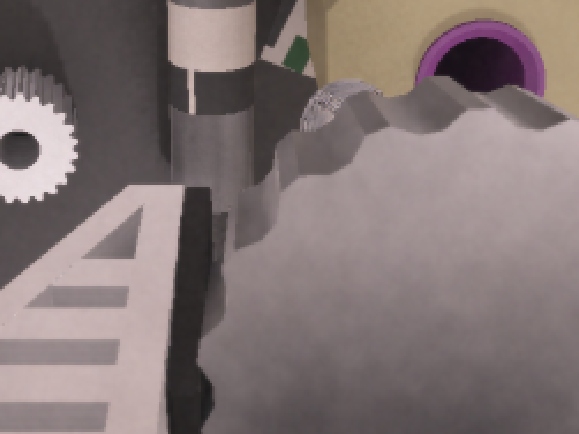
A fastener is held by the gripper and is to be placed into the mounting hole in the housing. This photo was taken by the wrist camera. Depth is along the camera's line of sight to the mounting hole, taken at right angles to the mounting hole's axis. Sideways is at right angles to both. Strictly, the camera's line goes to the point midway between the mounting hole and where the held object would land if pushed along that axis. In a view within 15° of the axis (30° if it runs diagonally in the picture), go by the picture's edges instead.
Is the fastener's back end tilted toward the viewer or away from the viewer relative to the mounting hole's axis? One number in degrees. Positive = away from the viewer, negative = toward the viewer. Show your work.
Tip at (347, 125)
50 mm back along its center line: (386, 203)
If it were straight, that would be at (386, 255)
The difference has a component of 44.6 px toward the viewer
At about 7.86 px/mm, that's 44.6 / 7.86 = 5.7 mm
Its back end leans asin(5.7 / 50) = 7° that way, so its tip points away from the viewer
=> -7
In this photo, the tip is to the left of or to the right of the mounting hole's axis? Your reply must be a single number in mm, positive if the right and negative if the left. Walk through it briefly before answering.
Tip at (347, 125), mounting hole at (480, 85)
Gap along the axis ≈ 21.3 mm
Pushed straight in, it lands at (337, 90)
Its miss has a component of 128.1 px to the left
Scale that way ≈ 5.49 px/mm
Offset = 128.1 / 5.49 = 23.3 mm
=> -23.3
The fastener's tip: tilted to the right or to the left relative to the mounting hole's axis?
left
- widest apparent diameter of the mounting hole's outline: 96 px
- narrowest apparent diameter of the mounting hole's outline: 88 px
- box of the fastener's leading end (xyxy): [304, 82, 391, 167]
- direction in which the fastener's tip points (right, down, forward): [0.00, -0.22, 0.98]
